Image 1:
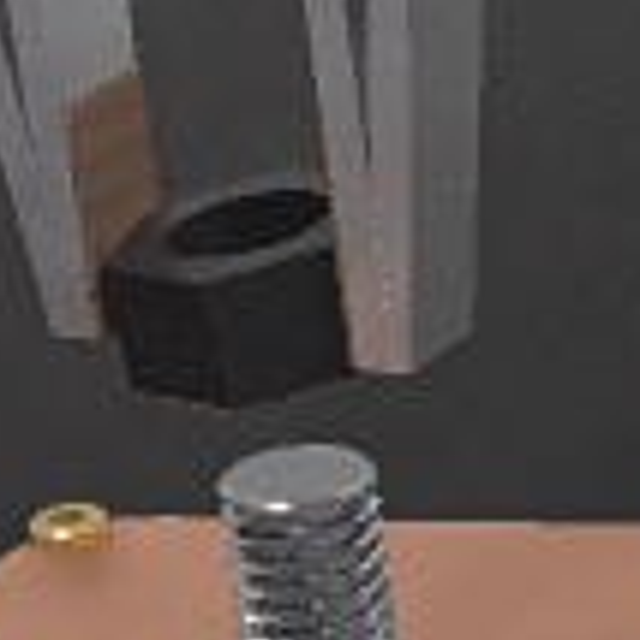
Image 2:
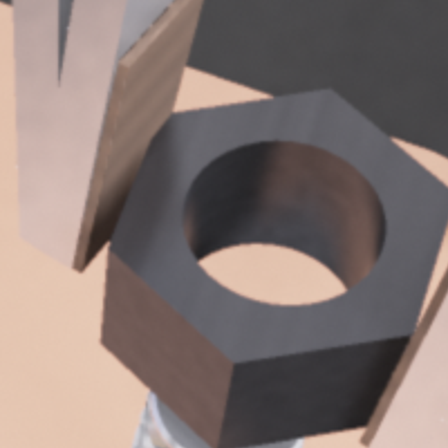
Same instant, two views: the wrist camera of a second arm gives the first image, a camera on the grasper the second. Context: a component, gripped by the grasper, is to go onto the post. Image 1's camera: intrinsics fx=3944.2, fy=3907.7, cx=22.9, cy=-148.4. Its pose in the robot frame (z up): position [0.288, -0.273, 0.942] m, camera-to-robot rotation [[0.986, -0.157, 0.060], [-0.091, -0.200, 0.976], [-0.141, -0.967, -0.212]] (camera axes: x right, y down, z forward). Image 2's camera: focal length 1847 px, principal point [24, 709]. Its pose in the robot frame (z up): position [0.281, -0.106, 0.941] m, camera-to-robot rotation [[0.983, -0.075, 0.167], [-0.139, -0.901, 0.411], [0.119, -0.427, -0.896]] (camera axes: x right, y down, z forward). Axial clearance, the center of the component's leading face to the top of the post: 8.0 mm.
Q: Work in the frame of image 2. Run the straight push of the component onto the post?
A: No. Swing the component's top 5° right and 3° farther from the camera, pivoting on its bottom. Then slide it straight on.

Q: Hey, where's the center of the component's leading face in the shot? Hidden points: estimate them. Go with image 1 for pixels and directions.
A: [279, 351]

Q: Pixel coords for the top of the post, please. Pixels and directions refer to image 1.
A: [296, 473]

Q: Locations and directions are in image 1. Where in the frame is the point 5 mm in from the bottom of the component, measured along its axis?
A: [259, 276]

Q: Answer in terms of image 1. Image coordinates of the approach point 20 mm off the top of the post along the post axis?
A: [254, 165]

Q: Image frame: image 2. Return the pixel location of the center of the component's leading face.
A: [262, 320]

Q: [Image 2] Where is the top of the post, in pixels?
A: [231, 404]

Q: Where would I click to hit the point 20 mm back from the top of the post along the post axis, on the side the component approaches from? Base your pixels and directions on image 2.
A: [319, 172]

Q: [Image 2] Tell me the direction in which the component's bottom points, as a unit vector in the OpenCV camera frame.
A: [-0.01, 0.41, 0.91]

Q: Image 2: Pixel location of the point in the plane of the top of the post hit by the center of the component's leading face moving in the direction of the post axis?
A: [231, 403]

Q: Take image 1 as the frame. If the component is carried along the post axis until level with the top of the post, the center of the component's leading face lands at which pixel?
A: [295, 473]
